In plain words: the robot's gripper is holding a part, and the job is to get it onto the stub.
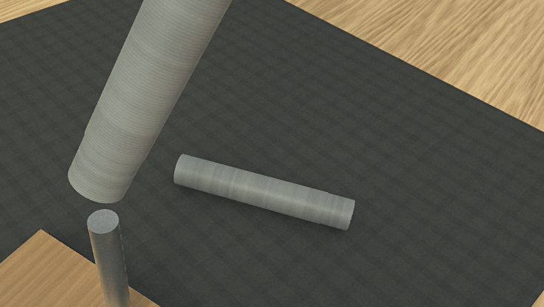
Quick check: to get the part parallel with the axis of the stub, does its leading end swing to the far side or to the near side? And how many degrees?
far side, 3°

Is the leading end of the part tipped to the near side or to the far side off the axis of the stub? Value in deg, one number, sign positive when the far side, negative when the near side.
-3

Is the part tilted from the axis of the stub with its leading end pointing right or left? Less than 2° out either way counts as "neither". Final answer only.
left

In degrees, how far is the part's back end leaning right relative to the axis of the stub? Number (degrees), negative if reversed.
28
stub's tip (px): [102, 221]
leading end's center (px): [96, 182]
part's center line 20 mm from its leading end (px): [129, 116]
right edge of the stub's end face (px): [118, 218]
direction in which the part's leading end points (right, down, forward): [-0.47, 0.73, 0.49]
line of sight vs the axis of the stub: 40°

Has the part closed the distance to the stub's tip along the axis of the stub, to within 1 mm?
no
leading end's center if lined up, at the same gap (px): [96, 183]
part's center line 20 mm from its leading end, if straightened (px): [85, 117]
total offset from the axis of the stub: 0.2 mm
